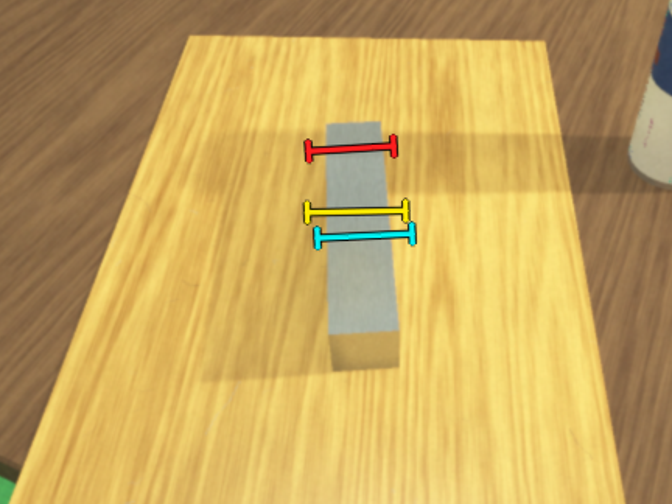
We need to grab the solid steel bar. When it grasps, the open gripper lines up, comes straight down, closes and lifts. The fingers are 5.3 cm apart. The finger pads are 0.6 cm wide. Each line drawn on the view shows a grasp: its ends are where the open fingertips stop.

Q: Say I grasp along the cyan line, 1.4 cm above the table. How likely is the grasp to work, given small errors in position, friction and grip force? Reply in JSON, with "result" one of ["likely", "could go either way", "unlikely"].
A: {"result": "likely"}
